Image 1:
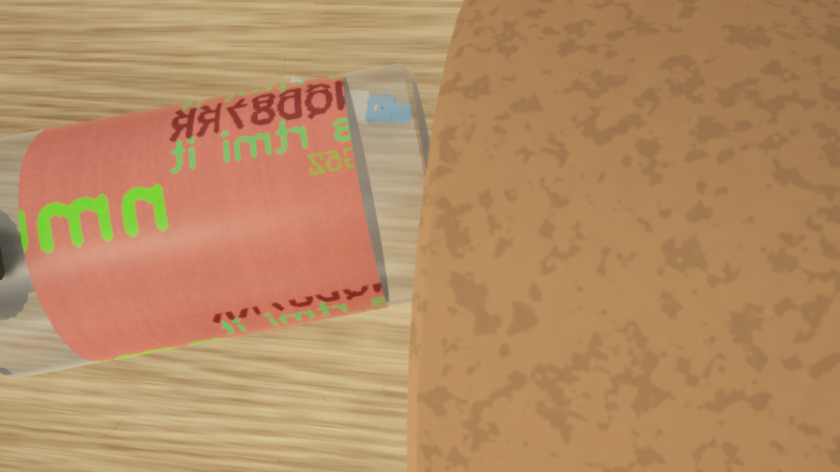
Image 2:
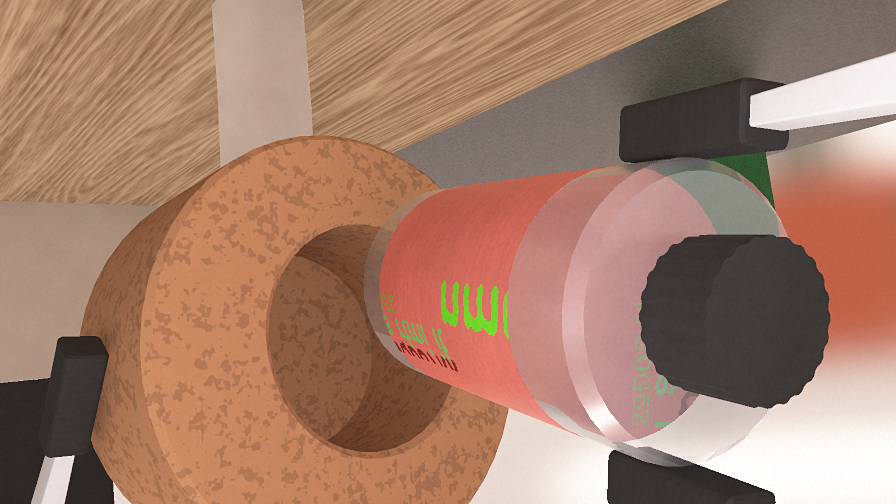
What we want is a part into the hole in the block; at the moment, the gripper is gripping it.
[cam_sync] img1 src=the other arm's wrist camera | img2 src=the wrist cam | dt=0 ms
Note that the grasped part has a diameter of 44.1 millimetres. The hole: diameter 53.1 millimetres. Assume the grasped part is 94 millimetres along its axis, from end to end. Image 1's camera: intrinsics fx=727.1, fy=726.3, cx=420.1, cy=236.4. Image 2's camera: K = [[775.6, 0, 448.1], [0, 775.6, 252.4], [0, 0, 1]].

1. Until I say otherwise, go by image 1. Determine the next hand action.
Swing the part's tail end 14° toward the top of the picture and 13° to the far side, pivoting on its leading end. Move the part 13.8 mm toward the bottom of the picture and 11.3 mm to the near side. Then guide it straight in.
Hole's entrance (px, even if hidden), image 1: [478, 259]
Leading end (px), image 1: [431, 179]
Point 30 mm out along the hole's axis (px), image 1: [311, 246]
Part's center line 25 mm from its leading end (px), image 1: [300, 204]
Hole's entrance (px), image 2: [375, 334]
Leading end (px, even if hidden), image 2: [449, 282]
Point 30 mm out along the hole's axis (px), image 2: [460, 317]
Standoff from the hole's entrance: 11.2 mm
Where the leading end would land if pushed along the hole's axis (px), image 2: [419, 289]
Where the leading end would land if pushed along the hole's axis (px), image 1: [491, 182]
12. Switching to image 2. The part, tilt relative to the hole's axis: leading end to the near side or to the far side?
Far side
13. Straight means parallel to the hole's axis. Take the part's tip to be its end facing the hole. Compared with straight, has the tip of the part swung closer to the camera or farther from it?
farther
